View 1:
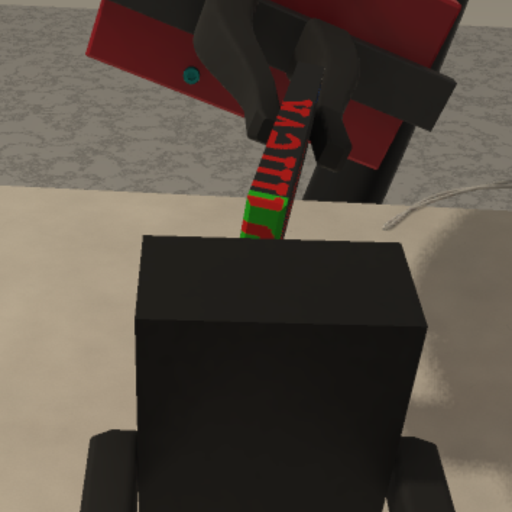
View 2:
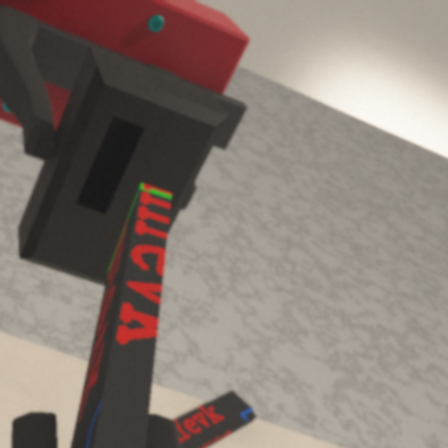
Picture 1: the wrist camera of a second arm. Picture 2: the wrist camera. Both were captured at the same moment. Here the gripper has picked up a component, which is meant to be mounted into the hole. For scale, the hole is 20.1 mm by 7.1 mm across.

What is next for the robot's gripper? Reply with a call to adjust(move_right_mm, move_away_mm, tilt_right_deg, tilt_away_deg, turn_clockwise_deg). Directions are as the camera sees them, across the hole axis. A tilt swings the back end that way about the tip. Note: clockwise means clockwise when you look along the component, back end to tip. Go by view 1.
adjust(4.4, -1.2, -10, -7, 6)

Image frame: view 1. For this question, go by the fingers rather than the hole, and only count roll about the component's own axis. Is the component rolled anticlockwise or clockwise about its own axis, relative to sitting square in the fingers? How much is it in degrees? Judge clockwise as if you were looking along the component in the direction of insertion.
14 degrees clockwise
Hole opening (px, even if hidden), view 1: (296, 349)
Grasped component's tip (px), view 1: (254, 261)
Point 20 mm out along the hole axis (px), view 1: (285, 264)
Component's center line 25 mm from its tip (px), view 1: (274, 197)
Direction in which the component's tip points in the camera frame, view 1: [-0.18, 0.57, -0.80]
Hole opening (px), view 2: (109, 167)
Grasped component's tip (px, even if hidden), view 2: (139, 230)
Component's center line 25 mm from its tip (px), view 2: (127, 300)
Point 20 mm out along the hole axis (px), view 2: (120, 207)
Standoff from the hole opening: 23.6 mm
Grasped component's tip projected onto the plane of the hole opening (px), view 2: (123, 181)
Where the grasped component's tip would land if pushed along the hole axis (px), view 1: (262, 360)
